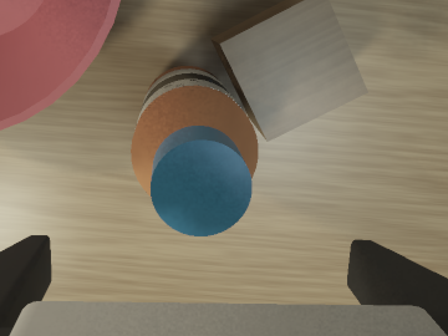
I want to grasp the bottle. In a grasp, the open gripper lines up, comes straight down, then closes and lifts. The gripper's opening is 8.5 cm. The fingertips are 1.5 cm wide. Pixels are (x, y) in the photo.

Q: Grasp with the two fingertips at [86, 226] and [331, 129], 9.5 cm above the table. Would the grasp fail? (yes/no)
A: no
